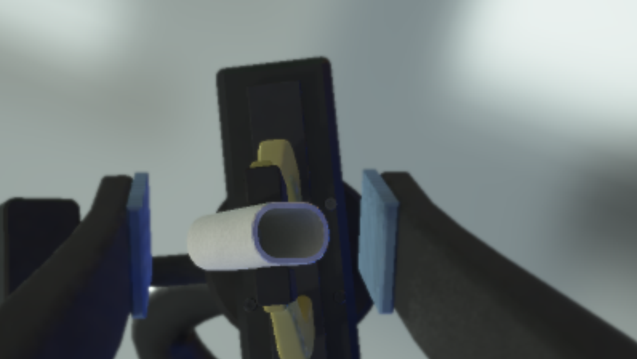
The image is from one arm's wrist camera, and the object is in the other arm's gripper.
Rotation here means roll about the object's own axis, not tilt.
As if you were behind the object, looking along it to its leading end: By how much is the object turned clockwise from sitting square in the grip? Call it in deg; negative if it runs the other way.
-2
